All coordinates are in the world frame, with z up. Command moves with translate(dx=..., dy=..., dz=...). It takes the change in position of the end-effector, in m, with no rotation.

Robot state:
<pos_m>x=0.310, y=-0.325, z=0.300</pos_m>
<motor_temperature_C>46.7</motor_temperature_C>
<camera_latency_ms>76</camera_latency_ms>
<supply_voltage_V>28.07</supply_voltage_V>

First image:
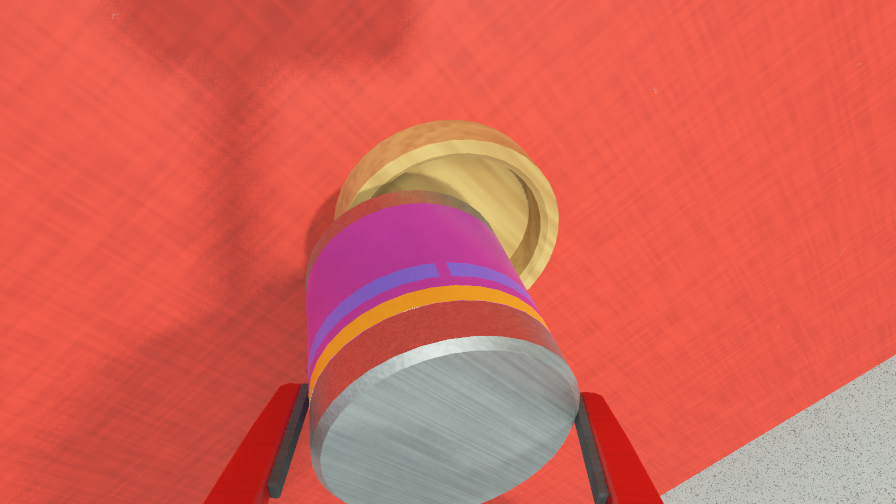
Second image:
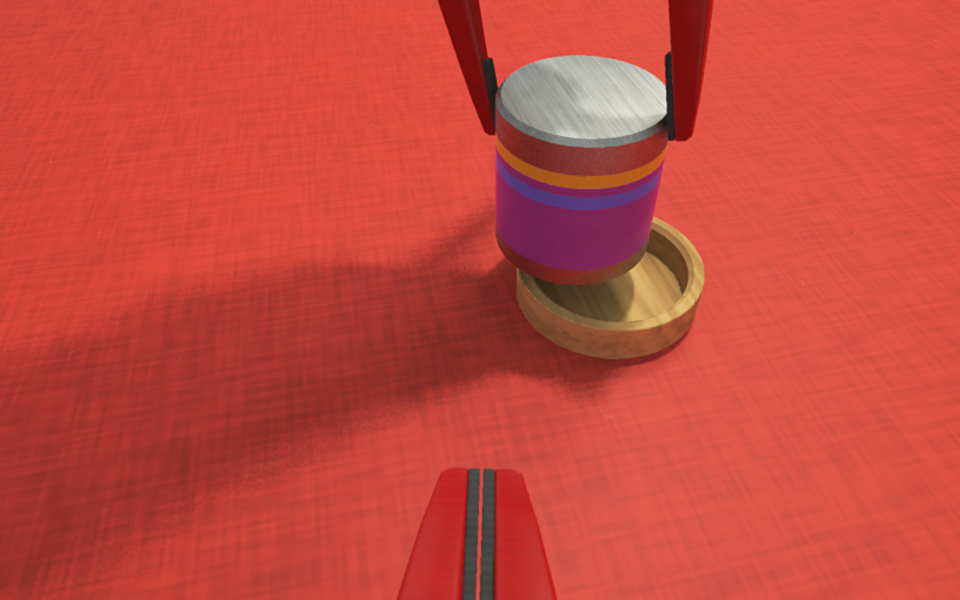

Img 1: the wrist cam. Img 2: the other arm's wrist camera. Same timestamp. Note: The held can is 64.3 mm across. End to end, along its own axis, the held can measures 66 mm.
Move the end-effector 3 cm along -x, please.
translate(dx=-0.030, dy=0.000, dz=0.000)
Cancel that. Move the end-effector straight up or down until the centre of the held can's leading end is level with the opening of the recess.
translate(dx=0.000, dy=0.000, dz=-0.009)
